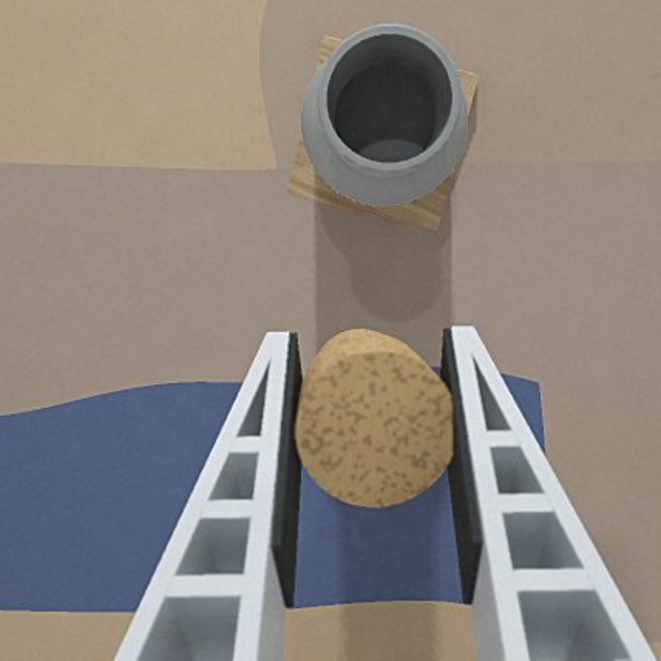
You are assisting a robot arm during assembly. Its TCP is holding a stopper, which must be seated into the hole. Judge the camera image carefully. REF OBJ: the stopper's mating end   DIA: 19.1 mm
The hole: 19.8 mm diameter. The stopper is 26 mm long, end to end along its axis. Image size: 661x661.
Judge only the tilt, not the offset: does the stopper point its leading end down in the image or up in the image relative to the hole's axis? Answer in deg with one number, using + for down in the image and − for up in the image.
-1.0
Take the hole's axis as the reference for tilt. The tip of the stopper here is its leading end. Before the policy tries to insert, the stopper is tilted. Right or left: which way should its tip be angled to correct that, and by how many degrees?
Right, 5.7 degrees
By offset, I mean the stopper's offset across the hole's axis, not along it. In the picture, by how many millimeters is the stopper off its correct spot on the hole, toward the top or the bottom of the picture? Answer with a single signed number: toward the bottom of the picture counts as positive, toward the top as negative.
+43 mm
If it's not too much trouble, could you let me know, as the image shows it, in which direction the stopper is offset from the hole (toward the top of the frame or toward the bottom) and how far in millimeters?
Toward the bottom of the frame, 43 mm
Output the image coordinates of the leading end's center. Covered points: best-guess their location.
(359, 373)
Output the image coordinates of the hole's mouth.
(389, 99)
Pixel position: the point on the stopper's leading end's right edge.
(404, 373)
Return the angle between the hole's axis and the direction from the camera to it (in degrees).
7.6°
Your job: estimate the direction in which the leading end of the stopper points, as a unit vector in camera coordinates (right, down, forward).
[-0.07, -0.15, 0.99]
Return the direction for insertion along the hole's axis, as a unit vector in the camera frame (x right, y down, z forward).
[0.03, -0.14, 0.99]
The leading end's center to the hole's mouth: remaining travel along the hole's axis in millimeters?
Hard to tell from nearly end-on: about 0 to 12 mm. A side view would help.
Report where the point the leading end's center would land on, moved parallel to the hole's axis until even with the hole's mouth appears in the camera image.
(359, 368)
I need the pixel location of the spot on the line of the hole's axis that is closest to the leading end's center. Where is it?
(389, 95)
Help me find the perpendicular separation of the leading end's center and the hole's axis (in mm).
44 mm
